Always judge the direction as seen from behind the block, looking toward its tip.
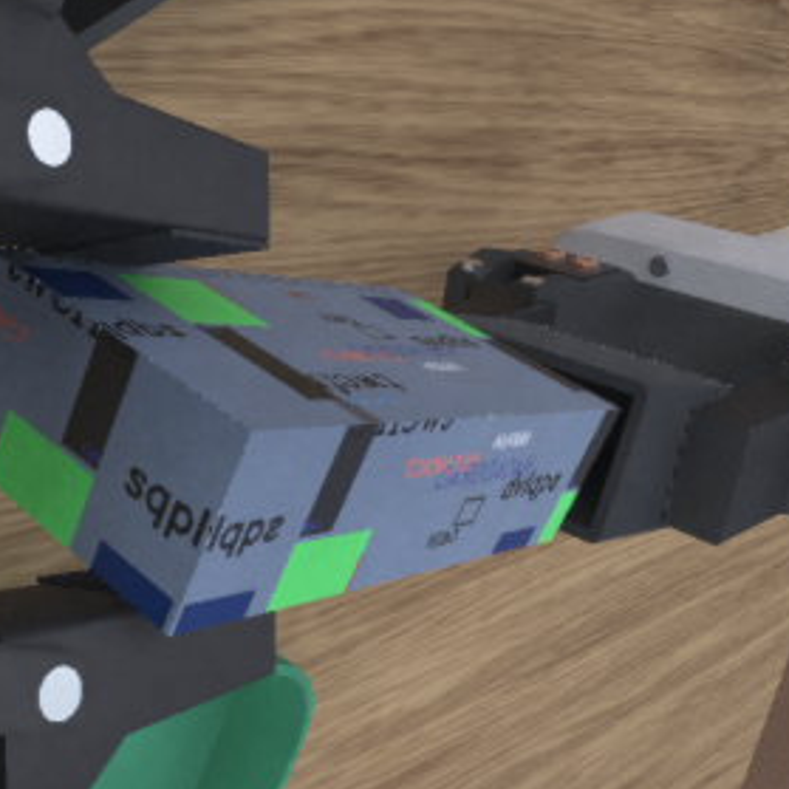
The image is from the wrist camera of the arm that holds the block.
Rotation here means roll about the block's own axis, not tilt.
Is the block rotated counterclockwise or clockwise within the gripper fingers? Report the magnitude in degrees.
Clockwise, 29°

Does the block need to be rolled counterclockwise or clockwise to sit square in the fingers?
Counterclockwise
